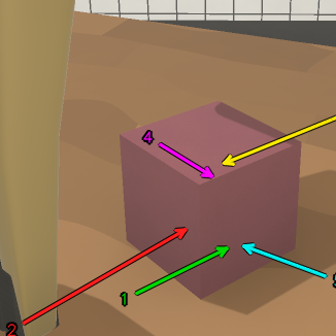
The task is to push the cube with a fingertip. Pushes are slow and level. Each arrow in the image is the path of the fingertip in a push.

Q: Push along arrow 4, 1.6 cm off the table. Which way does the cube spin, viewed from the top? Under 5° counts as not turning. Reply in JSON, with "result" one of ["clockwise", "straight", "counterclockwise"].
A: {"result": "clockwise"}
